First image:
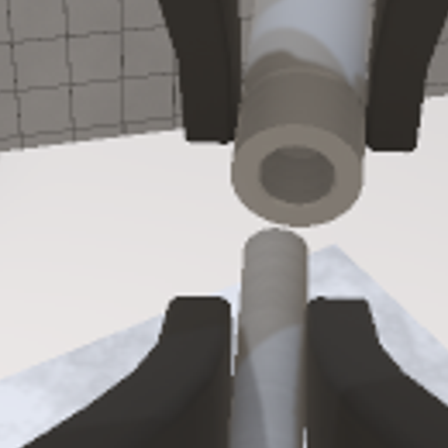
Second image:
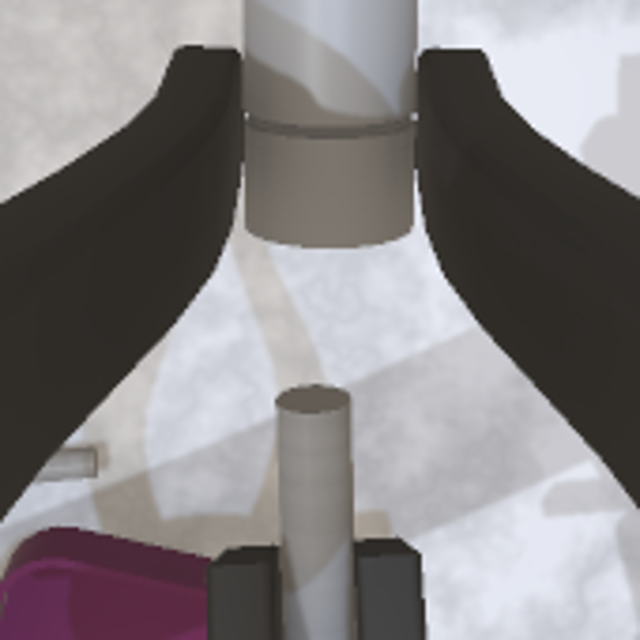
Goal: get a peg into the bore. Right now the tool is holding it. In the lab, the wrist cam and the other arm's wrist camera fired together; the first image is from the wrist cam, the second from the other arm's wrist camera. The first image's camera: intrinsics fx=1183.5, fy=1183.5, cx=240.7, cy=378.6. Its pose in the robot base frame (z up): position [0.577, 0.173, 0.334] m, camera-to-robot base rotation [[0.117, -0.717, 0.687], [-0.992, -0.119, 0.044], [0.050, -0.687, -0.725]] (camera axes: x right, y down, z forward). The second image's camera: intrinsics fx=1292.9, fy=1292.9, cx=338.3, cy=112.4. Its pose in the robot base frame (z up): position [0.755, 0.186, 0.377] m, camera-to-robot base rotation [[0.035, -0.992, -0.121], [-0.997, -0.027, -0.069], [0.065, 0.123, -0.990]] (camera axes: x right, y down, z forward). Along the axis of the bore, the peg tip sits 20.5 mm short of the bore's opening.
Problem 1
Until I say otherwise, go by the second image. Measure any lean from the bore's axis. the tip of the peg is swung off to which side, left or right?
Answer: left
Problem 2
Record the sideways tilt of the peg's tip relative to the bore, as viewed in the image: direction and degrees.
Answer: Left, 2°
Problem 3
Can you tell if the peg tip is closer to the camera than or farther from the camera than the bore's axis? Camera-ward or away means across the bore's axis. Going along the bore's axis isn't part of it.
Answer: closer
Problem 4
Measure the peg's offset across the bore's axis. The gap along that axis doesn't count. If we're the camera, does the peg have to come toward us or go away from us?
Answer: away from us
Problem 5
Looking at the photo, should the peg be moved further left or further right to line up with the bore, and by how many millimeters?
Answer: Further right, 1.7 mm
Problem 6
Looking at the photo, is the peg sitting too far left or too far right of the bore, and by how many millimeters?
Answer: Too far left, 1.7 mm
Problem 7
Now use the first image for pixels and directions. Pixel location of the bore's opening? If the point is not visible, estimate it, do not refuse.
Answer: [296, 178]
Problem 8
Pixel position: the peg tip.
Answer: [276, 252]
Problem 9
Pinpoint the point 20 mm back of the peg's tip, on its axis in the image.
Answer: [270, 360]
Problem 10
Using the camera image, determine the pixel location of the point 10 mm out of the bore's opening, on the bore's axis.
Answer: [292, 223]
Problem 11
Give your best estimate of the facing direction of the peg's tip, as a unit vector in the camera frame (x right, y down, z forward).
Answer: [0.06, -0.75, 0.66]
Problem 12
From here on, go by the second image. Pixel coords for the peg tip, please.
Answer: [313, 398]
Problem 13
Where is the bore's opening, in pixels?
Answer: [328, 223]
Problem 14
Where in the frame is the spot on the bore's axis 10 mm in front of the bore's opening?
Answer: [328, 303]
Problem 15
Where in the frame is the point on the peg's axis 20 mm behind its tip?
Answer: [318, 554]
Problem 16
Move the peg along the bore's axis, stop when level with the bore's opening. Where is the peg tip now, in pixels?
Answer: [314, 233]
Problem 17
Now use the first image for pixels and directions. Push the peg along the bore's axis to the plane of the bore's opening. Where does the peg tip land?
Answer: [286, 156]
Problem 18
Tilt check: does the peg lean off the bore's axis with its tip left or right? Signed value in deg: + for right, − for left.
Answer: -2
